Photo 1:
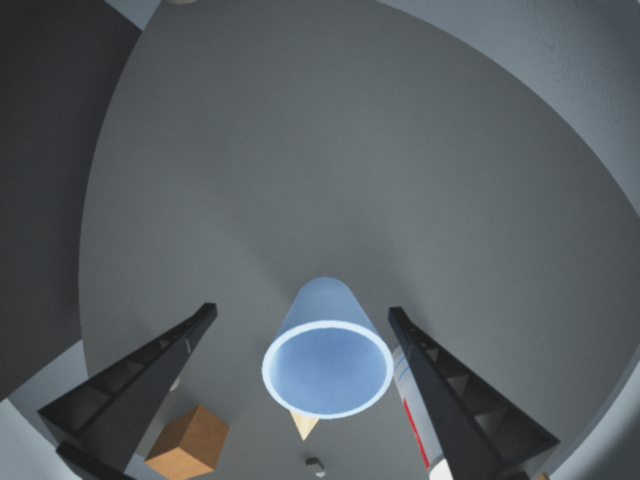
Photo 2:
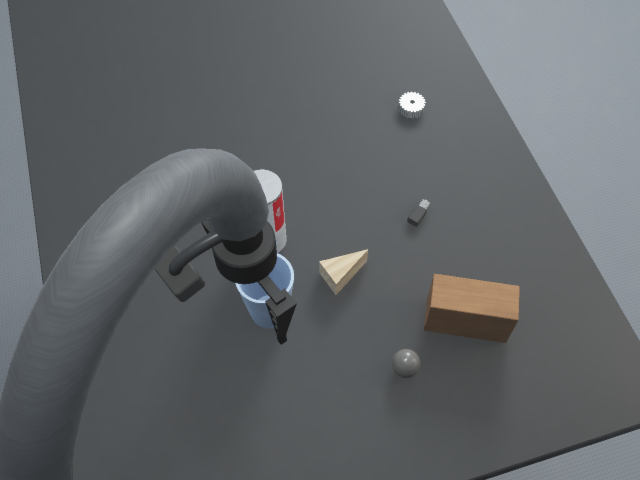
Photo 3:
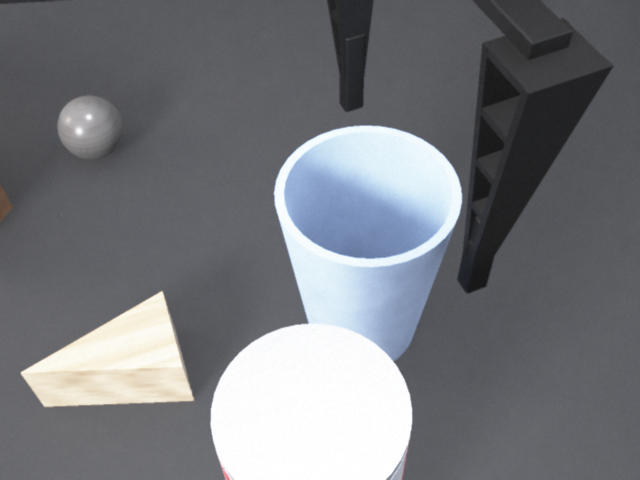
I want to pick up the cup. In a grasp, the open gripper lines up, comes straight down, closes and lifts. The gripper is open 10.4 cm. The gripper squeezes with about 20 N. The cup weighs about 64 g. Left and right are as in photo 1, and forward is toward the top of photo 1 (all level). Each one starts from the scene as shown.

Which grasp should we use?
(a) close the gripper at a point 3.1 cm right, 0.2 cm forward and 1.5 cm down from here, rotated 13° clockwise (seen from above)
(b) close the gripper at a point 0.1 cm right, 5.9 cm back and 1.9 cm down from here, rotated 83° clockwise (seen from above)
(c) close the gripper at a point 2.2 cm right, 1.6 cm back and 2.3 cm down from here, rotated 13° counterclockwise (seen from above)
(c)
